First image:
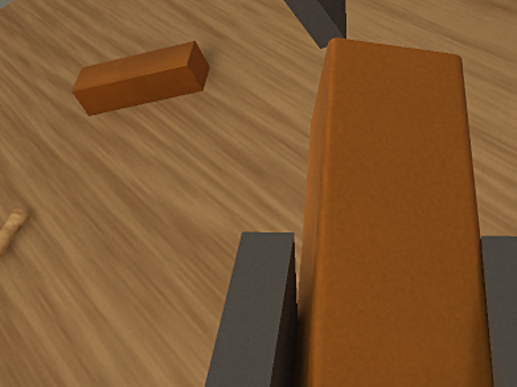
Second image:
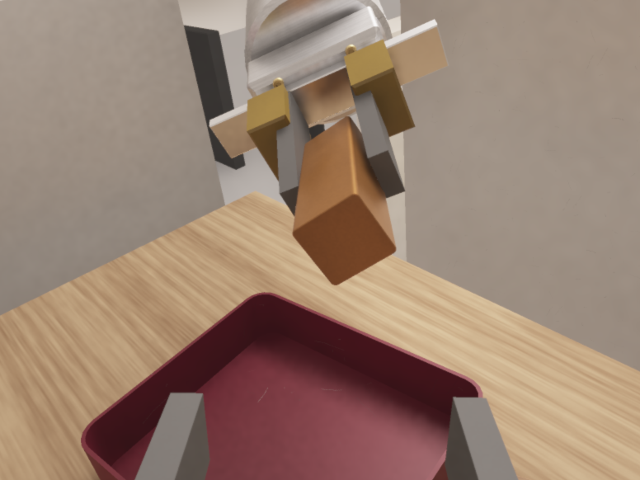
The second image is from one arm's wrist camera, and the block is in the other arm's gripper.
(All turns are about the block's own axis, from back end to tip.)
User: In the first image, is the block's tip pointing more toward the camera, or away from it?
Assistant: Away
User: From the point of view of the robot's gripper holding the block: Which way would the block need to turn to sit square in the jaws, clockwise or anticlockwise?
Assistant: Anticlockwise
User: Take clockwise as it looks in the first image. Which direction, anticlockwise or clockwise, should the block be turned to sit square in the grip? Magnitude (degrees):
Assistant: Anticlockwise, 11 degrees
